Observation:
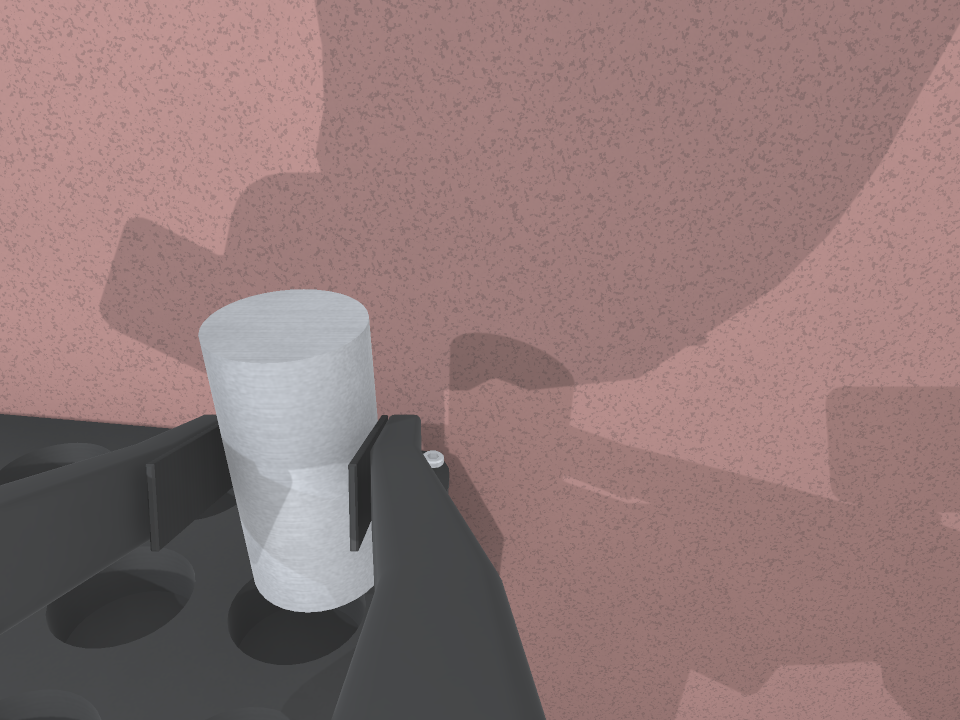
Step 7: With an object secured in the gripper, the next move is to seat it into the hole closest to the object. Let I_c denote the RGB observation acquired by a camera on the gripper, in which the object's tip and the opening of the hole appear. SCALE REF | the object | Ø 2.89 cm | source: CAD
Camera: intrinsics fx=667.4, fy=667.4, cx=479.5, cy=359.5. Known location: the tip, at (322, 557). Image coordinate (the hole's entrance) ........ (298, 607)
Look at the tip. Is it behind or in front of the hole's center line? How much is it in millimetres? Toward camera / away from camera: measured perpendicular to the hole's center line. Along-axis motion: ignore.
3.2 mm behind
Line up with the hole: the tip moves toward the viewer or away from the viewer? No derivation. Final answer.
Toward
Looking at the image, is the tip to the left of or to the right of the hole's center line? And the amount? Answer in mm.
5.6 mm right
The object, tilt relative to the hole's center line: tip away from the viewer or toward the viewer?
Away
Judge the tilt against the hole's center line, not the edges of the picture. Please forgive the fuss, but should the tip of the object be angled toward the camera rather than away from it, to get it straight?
Yes
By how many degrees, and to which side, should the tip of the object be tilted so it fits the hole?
5° to the left
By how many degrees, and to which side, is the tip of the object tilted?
5° to the right
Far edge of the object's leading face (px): (318, 513)
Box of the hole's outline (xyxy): [227, 560, 365, 664]
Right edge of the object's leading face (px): (388, 545)
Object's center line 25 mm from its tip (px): (308, 467)
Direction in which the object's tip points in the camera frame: [-0.01, 0.87, 0.49]
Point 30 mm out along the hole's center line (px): (290, 498)
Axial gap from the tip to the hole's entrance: 10.5 mm
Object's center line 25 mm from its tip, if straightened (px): (318, 463)
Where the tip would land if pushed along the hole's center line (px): (323, 593)
